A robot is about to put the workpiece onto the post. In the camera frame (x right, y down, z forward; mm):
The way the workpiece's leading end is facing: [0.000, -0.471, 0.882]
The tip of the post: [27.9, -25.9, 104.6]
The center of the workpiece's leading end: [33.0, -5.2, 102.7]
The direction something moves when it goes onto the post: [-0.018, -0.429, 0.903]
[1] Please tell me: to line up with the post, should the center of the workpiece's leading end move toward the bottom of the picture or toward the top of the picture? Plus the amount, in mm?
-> 17.9 mm up
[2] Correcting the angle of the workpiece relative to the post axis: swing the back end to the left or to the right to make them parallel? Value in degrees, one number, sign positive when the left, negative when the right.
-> -1
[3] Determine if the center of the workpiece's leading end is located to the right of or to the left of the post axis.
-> right
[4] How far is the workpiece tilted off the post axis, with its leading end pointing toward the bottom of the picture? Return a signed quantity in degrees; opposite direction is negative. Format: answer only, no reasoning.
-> -3
